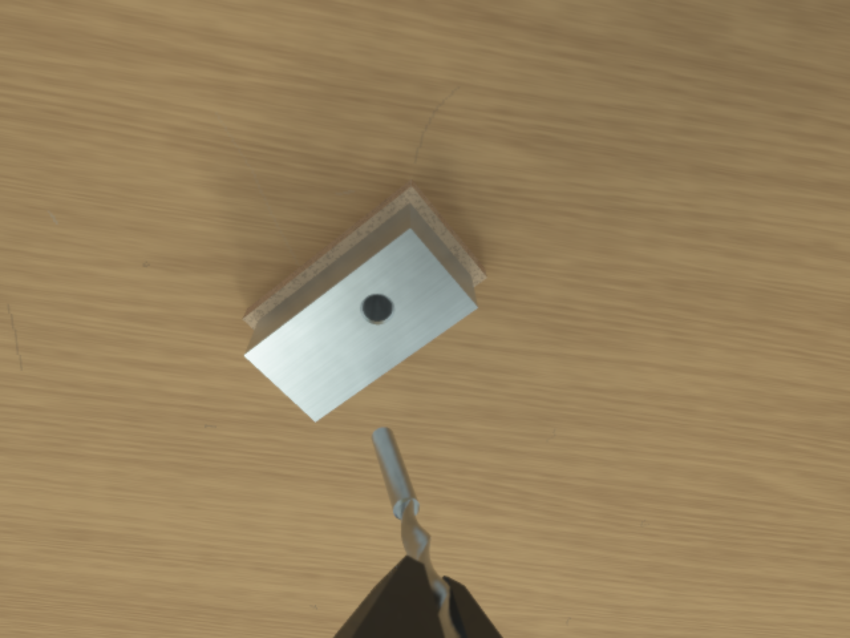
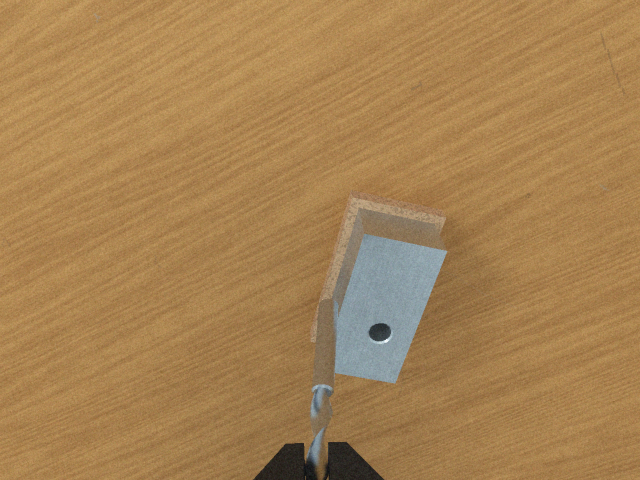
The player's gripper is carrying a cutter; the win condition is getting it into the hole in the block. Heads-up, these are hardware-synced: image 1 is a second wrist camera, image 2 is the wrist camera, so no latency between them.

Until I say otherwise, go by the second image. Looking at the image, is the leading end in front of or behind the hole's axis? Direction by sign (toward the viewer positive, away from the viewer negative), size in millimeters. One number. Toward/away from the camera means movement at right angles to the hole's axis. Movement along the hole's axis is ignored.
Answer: 22.2
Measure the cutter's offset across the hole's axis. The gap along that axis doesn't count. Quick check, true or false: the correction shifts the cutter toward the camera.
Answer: False
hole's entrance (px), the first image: (377, 309)
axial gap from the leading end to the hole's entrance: 13.2 mm
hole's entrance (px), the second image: (380, 333)
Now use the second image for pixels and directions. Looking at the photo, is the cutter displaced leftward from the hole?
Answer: Yes
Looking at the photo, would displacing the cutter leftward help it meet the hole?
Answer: No
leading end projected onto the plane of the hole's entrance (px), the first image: (383, 403)
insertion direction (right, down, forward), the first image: [-0.02, -0.46, 0.89]
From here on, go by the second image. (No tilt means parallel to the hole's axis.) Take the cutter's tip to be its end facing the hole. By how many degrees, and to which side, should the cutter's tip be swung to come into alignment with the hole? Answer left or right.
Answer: 7 degrees, left
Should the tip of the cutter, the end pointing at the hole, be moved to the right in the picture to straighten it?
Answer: No
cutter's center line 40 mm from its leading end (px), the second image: (319, 436)
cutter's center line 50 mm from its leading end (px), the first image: (432, 587)
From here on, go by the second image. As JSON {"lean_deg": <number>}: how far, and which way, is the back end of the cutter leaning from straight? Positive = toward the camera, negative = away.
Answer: {"lean_deg": -11}
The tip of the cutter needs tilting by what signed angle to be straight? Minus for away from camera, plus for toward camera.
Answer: -11°
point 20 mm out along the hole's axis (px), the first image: (374, 353)
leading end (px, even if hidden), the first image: (382, 436)
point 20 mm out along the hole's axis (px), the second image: (388, 377)
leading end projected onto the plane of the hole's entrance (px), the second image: (327, 278)
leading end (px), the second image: (328, 304)
